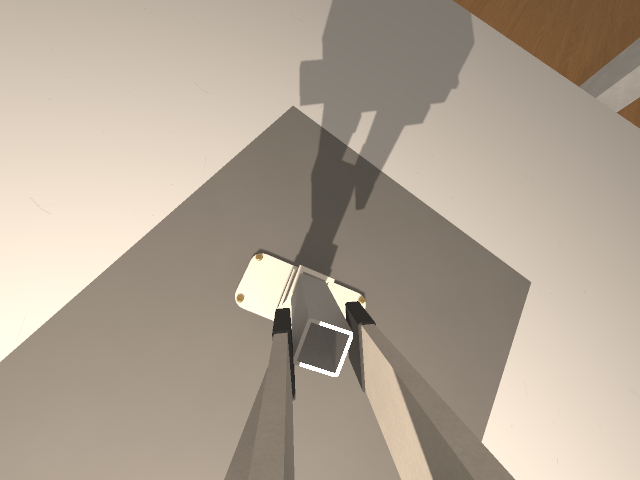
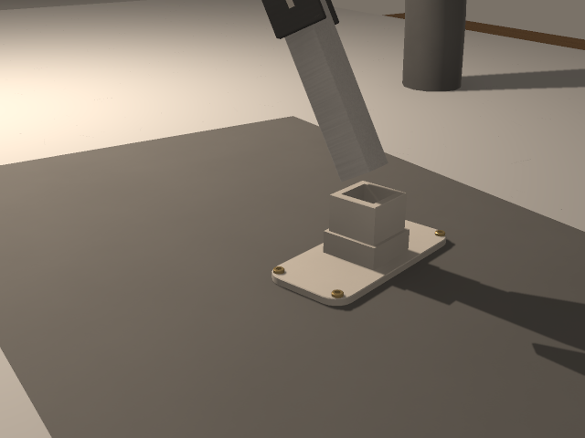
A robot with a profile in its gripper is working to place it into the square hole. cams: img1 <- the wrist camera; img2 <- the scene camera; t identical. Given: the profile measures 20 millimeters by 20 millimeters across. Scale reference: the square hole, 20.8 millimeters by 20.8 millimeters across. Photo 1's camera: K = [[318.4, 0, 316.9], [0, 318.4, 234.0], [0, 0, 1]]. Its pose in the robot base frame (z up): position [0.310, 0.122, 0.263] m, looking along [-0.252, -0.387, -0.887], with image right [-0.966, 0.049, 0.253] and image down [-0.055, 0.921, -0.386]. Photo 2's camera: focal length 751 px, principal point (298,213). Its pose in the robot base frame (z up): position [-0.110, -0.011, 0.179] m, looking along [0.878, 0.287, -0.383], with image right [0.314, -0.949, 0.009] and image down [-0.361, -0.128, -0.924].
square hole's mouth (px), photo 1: (311,289)
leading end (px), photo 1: (308,291)
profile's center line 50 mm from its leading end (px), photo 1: (314,313)
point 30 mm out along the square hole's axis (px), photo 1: (322,278)
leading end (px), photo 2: (364,172)
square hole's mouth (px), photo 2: (368,193)
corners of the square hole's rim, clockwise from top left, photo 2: (340,194), (364,183), (396,192), (373,203)
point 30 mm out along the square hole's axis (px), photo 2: (371,138)
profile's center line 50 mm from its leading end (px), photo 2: (330,83)
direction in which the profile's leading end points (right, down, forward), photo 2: [0.37, 0.93, 0.07]
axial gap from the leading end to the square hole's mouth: 10 mm
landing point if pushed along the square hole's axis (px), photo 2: (363,189)
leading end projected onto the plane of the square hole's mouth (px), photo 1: (305,294)
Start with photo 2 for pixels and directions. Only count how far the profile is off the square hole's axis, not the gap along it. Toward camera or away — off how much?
5 mm away from the camera.
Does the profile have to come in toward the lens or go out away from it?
in
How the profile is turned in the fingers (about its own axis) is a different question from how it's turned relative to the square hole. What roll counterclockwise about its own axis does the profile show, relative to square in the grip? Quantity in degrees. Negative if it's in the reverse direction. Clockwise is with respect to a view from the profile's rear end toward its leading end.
-24
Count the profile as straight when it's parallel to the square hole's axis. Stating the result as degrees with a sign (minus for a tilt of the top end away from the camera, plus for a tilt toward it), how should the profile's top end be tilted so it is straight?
+16°
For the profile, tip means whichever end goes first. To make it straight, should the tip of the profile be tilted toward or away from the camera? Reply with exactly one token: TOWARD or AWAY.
AWAY
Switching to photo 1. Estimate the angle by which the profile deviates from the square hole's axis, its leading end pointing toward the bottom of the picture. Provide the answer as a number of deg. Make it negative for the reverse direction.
-27
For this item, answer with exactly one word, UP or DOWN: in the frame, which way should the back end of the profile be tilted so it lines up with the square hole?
UP
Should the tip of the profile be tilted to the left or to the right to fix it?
The tip should be tilted to the left.
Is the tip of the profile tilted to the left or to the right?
The tip is tilted to the right.
